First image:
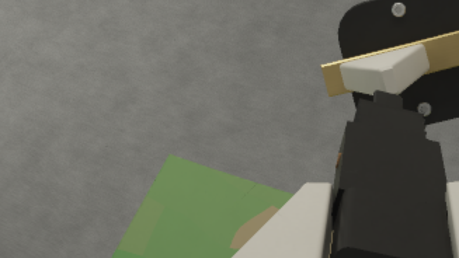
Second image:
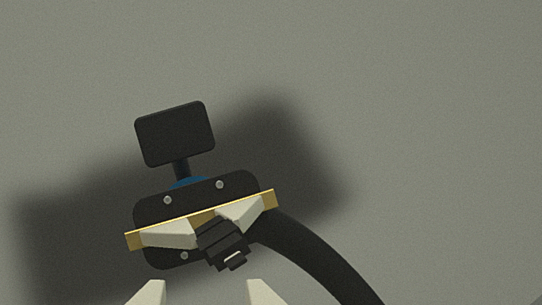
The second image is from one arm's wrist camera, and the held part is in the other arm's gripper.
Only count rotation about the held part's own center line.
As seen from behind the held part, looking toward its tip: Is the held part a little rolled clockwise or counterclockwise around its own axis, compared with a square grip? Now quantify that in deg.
15° clockwise

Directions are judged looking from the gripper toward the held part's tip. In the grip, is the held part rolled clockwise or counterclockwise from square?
clockwise

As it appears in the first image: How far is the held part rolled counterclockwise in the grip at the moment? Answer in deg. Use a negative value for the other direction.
-15

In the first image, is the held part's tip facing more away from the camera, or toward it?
away
